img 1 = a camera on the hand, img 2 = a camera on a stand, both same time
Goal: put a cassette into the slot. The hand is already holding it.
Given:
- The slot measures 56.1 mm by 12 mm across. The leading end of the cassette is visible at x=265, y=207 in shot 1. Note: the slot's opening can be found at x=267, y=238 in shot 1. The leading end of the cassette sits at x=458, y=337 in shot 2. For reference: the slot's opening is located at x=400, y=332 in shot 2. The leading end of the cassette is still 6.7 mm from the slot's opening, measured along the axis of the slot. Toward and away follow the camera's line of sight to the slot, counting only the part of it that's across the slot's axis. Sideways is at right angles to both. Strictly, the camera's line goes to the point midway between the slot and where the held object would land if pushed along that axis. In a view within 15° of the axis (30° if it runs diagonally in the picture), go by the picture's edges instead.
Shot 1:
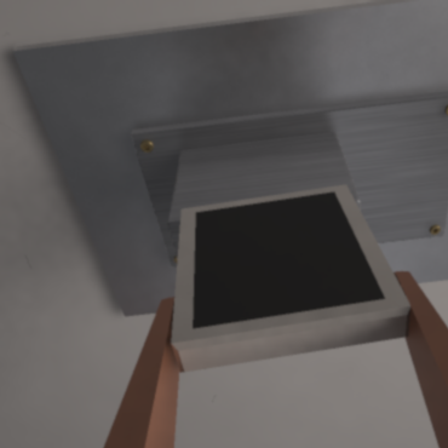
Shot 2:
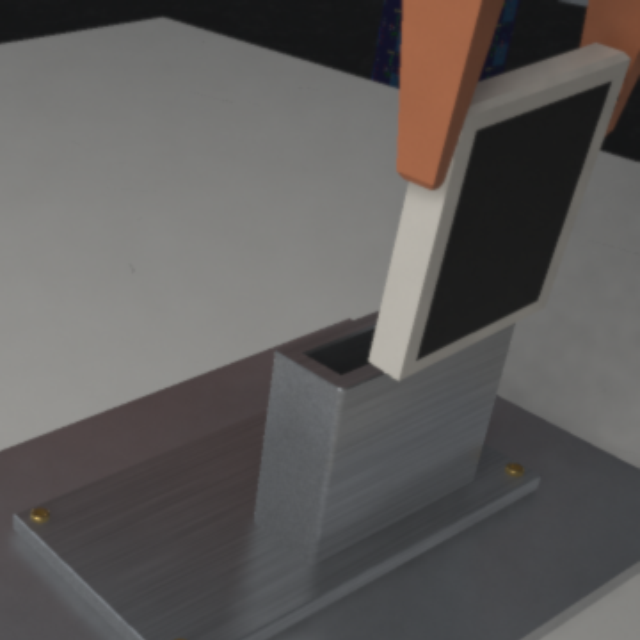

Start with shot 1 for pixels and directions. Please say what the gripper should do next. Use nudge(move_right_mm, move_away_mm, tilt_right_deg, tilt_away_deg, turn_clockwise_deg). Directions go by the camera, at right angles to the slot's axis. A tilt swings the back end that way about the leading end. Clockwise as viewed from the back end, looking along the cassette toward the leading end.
nudge(-0.4, 17.6, -3, 5, 0)

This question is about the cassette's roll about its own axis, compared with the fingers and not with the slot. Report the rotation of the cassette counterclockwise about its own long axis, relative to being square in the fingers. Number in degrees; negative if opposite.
0

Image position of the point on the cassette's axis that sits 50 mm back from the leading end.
x=285, y=301

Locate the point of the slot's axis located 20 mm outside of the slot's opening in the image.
x=270, y=274

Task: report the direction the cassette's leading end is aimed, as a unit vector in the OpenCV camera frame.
[-0.11, -0.58, 0.80]

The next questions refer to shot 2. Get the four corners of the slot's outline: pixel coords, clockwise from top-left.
x=305, y=353, x=451, y=295, x=488, y=312, x=341, y=373

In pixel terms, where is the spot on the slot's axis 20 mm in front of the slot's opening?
x=414, y=261

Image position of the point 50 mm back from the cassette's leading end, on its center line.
x=514, y=144

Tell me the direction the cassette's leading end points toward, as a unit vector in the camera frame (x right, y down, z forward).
[0.00, 0.77, 0.64]

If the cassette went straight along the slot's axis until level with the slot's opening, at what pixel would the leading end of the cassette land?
x=452, y=361

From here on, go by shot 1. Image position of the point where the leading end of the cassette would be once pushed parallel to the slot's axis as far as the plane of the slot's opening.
x=264, y=196

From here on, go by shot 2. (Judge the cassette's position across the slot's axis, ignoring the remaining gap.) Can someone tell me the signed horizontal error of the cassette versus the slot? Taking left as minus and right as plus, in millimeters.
+13.9 mm

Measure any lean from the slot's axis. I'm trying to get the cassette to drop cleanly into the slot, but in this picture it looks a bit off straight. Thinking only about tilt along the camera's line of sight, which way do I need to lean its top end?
Away from the camera

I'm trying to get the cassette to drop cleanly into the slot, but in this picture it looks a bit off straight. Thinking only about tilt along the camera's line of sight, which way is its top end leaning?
Toward the camera
